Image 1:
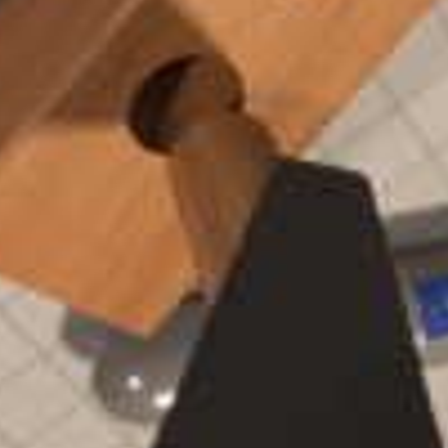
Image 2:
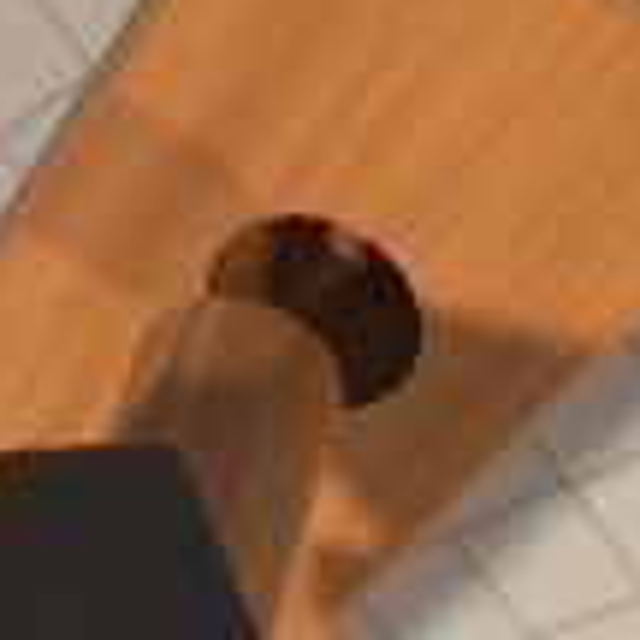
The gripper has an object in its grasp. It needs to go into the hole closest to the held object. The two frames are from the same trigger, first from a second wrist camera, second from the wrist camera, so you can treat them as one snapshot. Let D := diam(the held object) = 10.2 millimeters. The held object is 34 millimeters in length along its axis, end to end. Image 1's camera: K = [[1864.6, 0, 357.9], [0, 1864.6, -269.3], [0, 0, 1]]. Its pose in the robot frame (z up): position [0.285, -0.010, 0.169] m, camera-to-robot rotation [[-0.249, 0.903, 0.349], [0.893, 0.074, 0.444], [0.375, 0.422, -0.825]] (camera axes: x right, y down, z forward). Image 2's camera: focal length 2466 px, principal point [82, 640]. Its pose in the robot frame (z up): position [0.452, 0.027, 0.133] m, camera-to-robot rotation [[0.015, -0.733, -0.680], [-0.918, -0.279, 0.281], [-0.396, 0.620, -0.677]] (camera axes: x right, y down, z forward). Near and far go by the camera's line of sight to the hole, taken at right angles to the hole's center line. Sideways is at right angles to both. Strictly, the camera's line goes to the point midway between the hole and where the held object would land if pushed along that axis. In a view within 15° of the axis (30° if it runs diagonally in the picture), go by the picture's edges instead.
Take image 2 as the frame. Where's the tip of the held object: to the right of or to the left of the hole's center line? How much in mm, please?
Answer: Left, 1.4 mm

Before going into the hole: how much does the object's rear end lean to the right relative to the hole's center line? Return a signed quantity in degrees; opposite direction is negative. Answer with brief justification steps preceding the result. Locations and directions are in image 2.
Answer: Leading end at [237, 381]
10 mm back along its center line: [189, 524]
If it were straight, that would be at [158, 503]
The difference has a component of 37.1 px to the right
At about 22.19 px/mm, that's 37.1 / 22.19 = 1.7 mm
Its rear end leans asin(1.7 / 10) = 10° that way, so its leading end points to the left
Answer: 10

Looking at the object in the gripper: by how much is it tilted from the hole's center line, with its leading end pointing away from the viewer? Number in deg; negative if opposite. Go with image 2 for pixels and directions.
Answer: -1
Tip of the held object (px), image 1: [223, 161]
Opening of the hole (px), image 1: [187, 105]
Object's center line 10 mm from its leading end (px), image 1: [246, 225]
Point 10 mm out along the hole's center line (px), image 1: [220, 172]
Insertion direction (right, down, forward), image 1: [-0.37, -0.42, 0.83]
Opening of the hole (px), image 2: [313, 314]
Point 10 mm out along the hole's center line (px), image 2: [242, 427]
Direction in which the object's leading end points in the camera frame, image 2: [0.26, -0.71, 0.65]
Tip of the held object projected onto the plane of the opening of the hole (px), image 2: [291, 297]
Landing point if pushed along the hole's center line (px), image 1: [197, 111]

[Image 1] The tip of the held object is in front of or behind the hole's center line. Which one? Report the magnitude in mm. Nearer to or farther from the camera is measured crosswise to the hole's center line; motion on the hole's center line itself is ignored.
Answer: Behind, 1.2 mm
